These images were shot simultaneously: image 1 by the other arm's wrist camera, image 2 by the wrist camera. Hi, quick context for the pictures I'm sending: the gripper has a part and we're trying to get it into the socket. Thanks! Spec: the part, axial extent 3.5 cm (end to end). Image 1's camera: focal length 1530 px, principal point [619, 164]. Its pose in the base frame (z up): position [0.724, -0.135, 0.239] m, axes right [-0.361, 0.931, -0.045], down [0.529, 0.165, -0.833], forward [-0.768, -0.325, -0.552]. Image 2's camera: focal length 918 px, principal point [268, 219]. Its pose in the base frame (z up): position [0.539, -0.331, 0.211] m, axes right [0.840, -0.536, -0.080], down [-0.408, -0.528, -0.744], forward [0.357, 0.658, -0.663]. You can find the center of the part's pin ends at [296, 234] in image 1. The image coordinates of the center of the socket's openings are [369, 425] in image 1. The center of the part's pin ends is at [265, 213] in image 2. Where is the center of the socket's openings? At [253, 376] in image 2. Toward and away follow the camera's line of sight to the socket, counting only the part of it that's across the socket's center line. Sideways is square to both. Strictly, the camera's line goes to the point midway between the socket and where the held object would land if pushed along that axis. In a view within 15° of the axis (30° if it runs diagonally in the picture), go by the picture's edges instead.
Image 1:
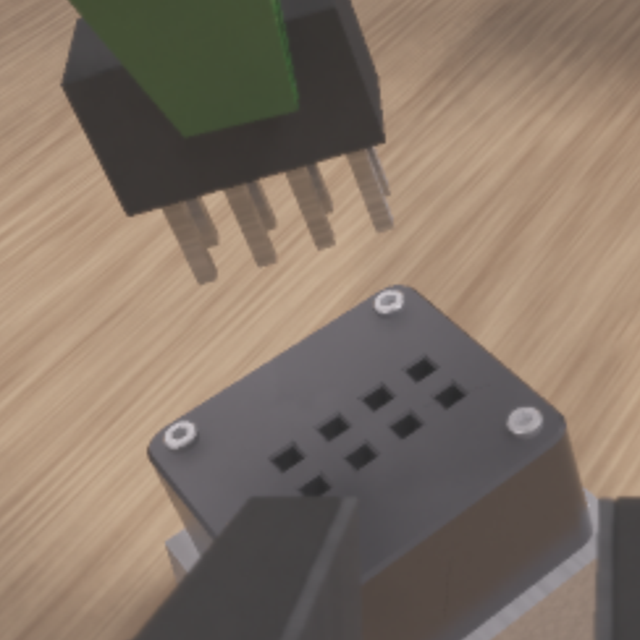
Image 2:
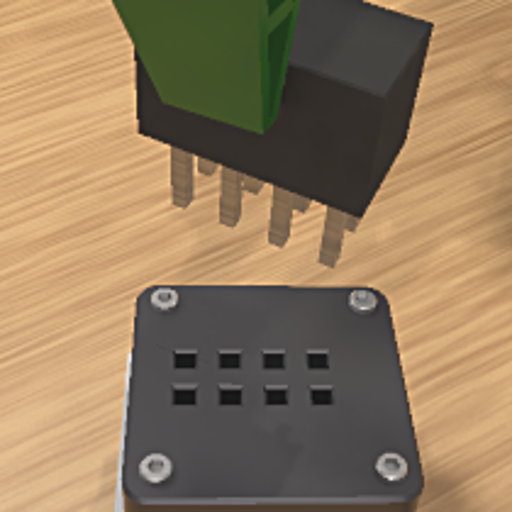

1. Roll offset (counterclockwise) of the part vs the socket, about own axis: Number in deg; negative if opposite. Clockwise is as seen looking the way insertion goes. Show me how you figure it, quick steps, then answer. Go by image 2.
Across its leading end, its midline runs from [188, 182] to [346, 245]
Matched to the socket, that would run from [177, 211] to [352, 214]
So it's rolled about 28° clockwise
Final answer: -28
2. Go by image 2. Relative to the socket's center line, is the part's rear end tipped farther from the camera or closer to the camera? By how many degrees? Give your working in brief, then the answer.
If it were straight, the part would be seen about 49° from end-on
It's seen about 44° from end-on
Its rear end leans 49 - 44 = 5° closer to the camera, so its leading end points farther from the camera
Final answer: Closer, 5°
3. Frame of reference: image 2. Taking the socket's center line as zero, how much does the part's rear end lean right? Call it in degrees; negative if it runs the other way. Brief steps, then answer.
Leading end at [265, 213]
10 mm back along its center line: [270, 164]
If it were straight, that would be at [269, 160]
The difference has a component of 1.0 px right
At about 7.03 px/mm, that's 1.0 / 7.03 = 0.1 mm
Its rear end leans asin(0.1 / 10) = 1° that way, so its leading end points left
Final answer: 1
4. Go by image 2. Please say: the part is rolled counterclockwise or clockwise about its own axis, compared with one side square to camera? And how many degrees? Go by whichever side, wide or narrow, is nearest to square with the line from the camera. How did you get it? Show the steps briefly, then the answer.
Across its leading end, its midline runs from [188, 182] to [346, 245]
Square to the camera, that would run from [177, 204] to [353, 221]
So it's rolled about 21° clockwise
Final answer: Clockwise, 21°
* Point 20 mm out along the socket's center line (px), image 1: [332, 331]
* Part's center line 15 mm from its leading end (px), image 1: [257, 144]
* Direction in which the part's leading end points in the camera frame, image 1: [0.21, 0.80, 0.56]
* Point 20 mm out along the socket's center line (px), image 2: [259, 298]
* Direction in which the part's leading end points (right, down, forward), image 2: [-0.07, 0.69, 0.72]
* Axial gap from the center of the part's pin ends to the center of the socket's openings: 38.4 mm
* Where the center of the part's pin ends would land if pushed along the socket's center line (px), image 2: [252, 376]
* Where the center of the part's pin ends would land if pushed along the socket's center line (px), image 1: [369, 425]
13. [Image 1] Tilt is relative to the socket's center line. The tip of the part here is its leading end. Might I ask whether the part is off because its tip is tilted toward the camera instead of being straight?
Yes
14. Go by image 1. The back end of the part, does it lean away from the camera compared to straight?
Yes
